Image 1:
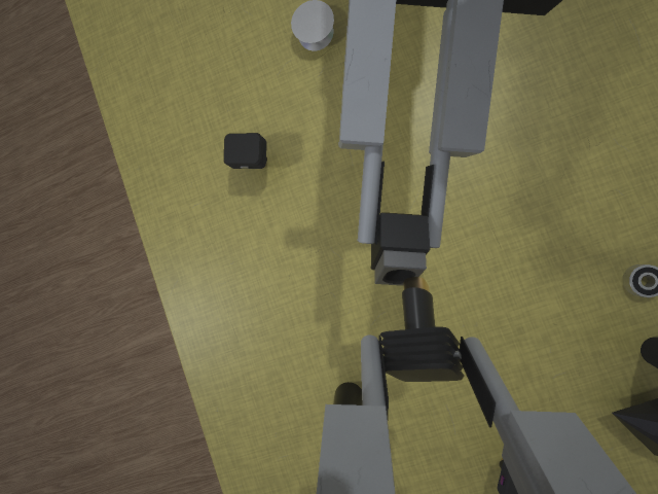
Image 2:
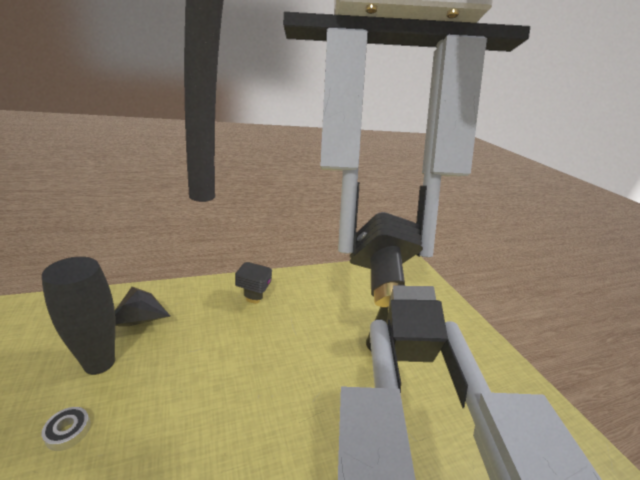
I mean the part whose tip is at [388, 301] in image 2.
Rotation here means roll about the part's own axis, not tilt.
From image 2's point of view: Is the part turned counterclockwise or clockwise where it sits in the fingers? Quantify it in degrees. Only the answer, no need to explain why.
clockwise, 23.6 deg
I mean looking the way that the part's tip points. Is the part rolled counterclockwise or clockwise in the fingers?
counterclockwise
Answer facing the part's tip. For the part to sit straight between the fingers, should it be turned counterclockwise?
yes
